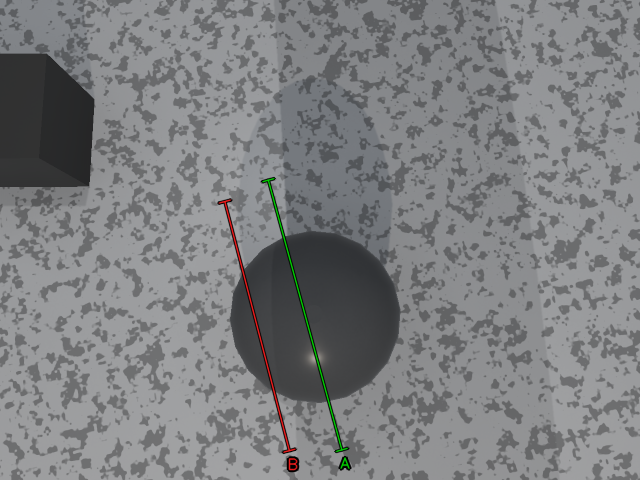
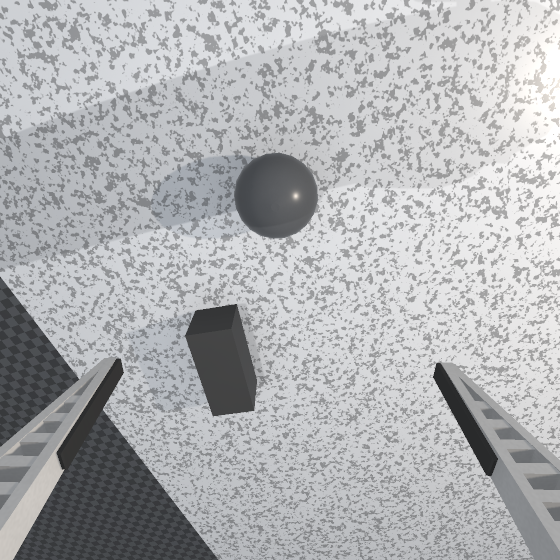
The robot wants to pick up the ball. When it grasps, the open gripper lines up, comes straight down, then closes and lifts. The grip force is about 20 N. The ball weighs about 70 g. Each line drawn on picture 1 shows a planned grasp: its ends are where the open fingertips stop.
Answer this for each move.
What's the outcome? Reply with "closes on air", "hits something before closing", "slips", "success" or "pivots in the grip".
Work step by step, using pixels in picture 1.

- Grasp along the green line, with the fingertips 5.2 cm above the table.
Open fingertips: [268, 180] and [341, 449]
Way in: clear.
The fingers overlap it by 0.8 cm from their tips.
They meet a corner or a slope.
That's too steep for friction to hold.
Answer: slips
